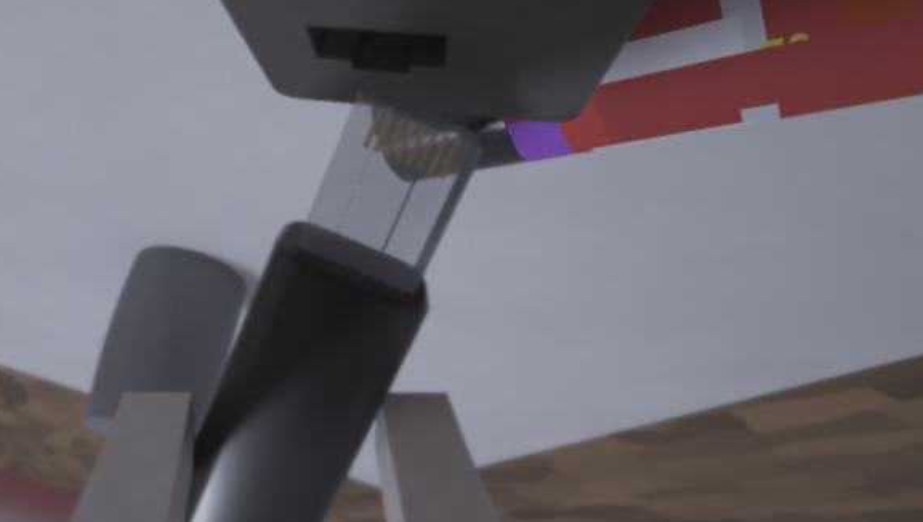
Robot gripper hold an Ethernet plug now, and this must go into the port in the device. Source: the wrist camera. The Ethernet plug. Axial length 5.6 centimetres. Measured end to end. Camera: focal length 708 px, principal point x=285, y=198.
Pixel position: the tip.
x=420, y=114
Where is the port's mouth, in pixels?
x=377, y=47
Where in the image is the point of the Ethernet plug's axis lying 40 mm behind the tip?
x=264, y=464
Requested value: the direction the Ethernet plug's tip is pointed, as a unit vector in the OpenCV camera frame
[0.35, -0.89, -0.29]
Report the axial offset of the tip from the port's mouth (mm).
5.5 mm
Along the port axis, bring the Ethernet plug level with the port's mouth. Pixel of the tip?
x=428, y=56
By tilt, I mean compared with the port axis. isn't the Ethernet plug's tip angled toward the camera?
yes
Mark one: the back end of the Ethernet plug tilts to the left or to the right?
left
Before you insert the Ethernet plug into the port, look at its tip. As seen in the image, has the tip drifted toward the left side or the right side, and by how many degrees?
The right side, 15 degrees
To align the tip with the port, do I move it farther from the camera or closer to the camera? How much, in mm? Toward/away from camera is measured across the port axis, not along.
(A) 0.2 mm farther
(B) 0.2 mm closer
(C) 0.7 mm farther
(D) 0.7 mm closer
D
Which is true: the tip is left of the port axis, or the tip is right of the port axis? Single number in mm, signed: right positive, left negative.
4.7
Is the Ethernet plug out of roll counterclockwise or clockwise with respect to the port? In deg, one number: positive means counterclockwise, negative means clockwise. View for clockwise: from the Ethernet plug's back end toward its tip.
-10
